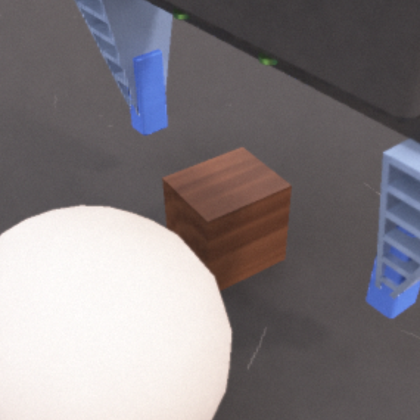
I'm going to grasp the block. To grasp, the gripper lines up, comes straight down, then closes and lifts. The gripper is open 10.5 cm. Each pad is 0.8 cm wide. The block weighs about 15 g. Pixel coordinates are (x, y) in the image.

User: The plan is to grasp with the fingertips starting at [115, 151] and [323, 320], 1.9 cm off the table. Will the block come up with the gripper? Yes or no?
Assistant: Yes
